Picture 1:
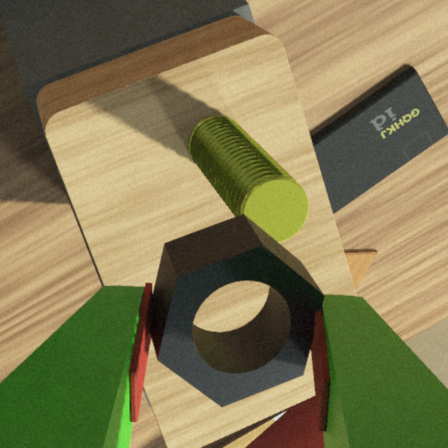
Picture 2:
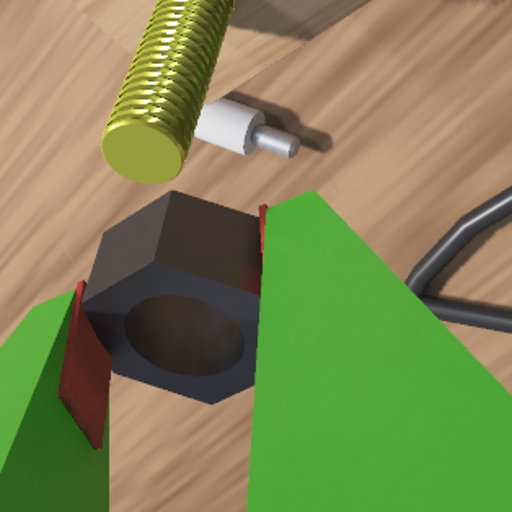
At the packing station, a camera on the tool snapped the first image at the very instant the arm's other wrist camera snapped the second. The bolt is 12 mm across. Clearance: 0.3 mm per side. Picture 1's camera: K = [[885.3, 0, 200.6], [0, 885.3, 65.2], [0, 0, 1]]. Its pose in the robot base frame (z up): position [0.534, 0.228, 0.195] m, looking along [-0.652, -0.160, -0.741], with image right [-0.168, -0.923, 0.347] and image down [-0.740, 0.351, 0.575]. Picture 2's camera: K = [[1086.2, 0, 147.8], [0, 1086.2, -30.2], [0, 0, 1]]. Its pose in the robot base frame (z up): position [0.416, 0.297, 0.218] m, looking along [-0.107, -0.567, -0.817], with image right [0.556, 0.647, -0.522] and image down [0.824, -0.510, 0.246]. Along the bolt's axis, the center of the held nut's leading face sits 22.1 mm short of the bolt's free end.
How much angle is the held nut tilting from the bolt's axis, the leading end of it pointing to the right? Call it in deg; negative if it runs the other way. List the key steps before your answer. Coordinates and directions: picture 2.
Leading end at [200, 260]
10 mm back along its center line: [184, 335]
If it were straight, that would be at [179, 336]
The difference has a component of 3.9 px to the right
At about 9.79 px/mm, that's 3.9 / 9.79 = 0.4 mm
Its back end leans asin(0.4 / 10) = 2° that way, so its leading end points to the left
Answer: -2
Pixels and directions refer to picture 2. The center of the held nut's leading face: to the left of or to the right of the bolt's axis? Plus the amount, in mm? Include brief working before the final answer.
Leading end at [200, 260], bolt at [141, 154]
Gap along the axis ≈ 22.1 mm
Pushed straight on, it lands at [236, 125]
Its miss has a component of 81.8 px to the right
Scale that way ≈ 7.74 px/mm
Offset = 81.8 / 7.74 = 10.6 mm
Answer: 10.6 mm right
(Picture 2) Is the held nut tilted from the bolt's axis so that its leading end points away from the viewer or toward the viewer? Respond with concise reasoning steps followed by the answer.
Leading end at [200, 260]
10 mm back along its center line: [184, 335]
If it were straight, that would be at [179, 336]
The difference has a component of 2.2 px toward the viewer
At about 5.84 px/mm, that's 2.2 / 5.84 = 0.4 mm
Its back end leans asin(0.4 / 10) = 2° that way, so its leading end points away from the viewer
Answer: Away
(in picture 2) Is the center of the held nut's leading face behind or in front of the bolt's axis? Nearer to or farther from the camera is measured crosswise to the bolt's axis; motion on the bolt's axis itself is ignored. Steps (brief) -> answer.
Picture 2: leading end at [200, 260], bolt at [141, 154]
Picture 1: leading end at [224, 289], bolt at [276, 211]
Let g be the gap along the axis, d the offset away from picture 2's camera, and s the offset to the right in picture 2
s ≈ 10.6 mm
In picture 2 it looks 8.6 mm out along the axis: 0.73 g + 0.68 d - 0.03 s = 8.6
In picture 1 it looks -12.1 mm across the axis (right is positive): 0.99 d - 0.16 s = -12.1
Solving: g = 22.0 mm, d = -10.5 mm
Answer: In front
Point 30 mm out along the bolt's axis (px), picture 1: [351, 297]
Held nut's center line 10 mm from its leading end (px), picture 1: [241, 326]
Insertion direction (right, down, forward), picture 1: [-0.25, -0.22, 0.94]
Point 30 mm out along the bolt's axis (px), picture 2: [73, 343]
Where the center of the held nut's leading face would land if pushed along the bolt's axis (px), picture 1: [186, 225]
